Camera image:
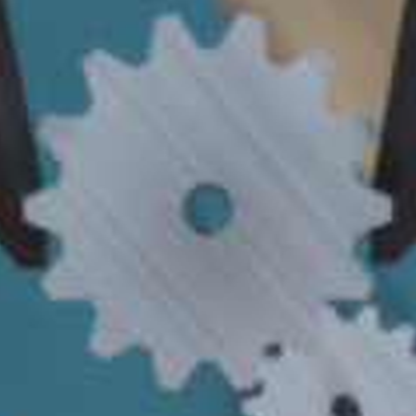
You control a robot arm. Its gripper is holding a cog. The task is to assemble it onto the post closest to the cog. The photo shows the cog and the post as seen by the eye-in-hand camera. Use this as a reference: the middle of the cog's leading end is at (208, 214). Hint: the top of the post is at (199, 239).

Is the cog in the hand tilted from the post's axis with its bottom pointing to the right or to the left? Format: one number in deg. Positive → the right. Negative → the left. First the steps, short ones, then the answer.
Bottom at (208, 214)
10 mm back along its center line: (207, 211)
If it were straight, that would be at (208, 211)
The difference has a component of 0.0 px to the left
At about 7.79 px/mm, that's 0.0 / 7.79 = 0.0 mm
Its rear end leans asin(0.0 / 10) = 0° that way
=> 0
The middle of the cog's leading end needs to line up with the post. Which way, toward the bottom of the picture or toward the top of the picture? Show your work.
Bottom at (208, 214), post at (199, 239)
Gap along the axis ≈ 74.6 mm
Pushed straight on, it lands at (208, 228)
Its miss has a component of 11.3 px toward the top of the picture
Scale that way ≈ 5.07 px/mm
Offset = 11.3 / 5.07 = 2.2 mm
=> Down
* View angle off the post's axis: 1°
